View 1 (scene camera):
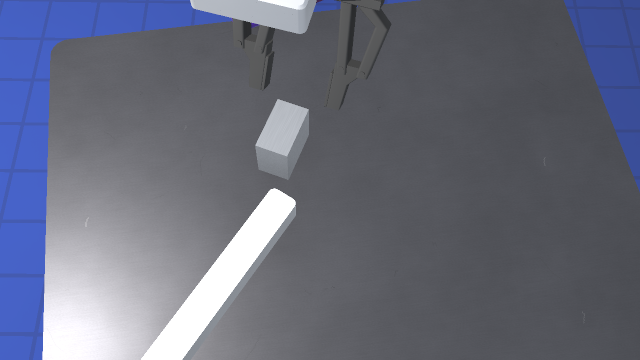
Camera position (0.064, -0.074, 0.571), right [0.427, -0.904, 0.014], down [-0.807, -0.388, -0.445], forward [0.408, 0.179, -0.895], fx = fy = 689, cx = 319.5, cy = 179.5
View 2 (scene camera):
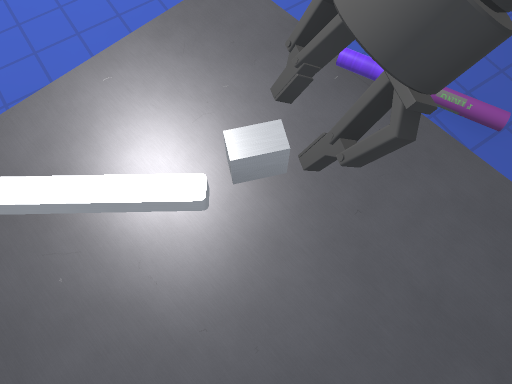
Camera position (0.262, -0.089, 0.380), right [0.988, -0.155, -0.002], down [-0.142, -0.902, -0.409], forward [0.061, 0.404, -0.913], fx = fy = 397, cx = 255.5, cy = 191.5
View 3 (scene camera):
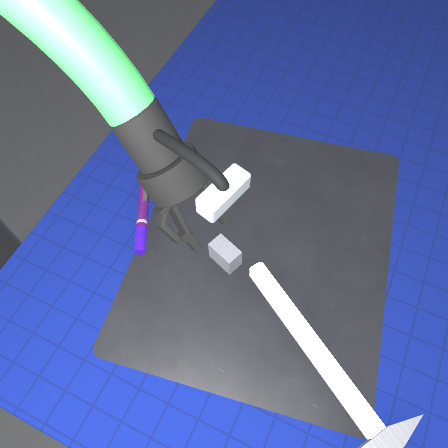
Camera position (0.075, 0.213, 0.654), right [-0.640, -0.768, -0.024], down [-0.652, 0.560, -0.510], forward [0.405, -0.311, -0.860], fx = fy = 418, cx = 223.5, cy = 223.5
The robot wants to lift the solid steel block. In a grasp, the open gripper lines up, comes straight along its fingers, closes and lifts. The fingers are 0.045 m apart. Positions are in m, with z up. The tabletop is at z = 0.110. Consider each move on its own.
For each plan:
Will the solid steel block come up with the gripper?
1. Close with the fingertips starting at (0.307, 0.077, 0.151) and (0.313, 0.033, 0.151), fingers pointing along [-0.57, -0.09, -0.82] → No.
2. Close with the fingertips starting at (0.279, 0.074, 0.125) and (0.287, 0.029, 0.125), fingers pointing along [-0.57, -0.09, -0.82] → Yes.
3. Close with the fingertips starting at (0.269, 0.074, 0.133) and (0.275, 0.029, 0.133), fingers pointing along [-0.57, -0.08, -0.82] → Yes.
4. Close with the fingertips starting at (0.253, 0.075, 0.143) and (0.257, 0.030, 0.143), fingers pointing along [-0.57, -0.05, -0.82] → Yes.
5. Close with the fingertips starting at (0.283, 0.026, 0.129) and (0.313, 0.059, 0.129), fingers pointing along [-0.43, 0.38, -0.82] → No.
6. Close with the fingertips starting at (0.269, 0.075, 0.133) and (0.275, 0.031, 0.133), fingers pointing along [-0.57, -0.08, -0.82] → Yes.
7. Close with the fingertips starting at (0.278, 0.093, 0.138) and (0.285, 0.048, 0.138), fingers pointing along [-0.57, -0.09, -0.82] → No.
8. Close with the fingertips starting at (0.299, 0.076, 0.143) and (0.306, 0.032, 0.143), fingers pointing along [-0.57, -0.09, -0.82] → Yes.
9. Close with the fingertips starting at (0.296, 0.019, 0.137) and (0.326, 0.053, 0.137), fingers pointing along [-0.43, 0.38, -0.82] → No.
